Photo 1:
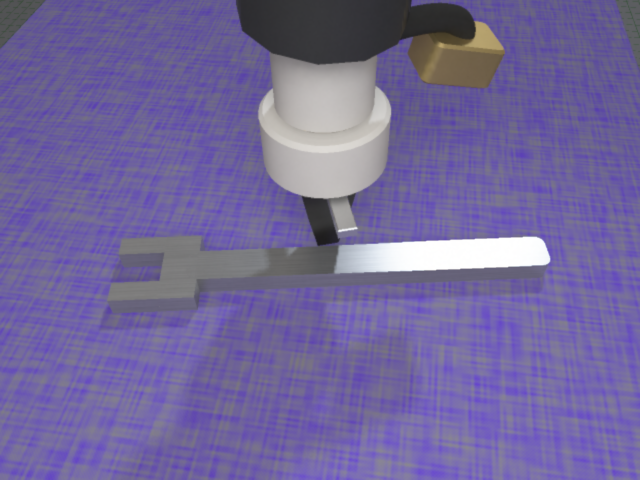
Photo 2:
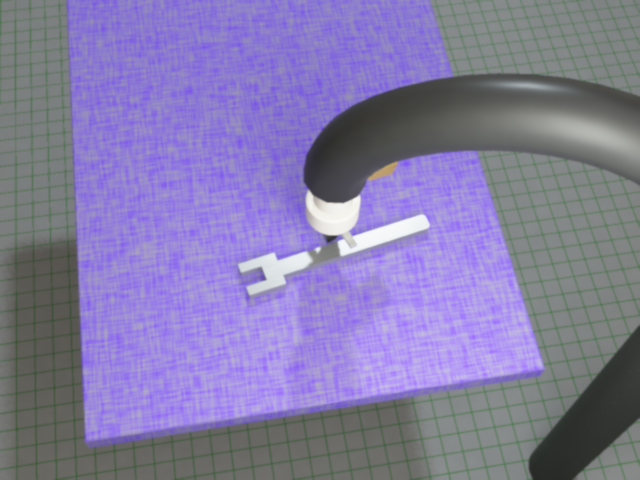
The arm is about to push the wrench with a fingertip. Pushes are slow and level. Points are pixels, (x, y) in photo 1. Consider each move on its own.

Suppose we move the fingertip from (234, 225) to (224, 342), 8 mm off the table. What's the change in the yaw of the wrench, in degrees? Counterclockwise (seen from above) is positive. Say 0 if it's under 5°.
26

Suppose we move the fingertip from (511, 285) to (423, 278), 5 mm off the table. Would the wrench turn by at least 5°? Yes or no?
No

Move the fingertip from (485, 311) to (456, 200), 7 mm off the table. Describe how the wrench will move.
It slides, and turns counterclockwise by about 25° (seen from above).
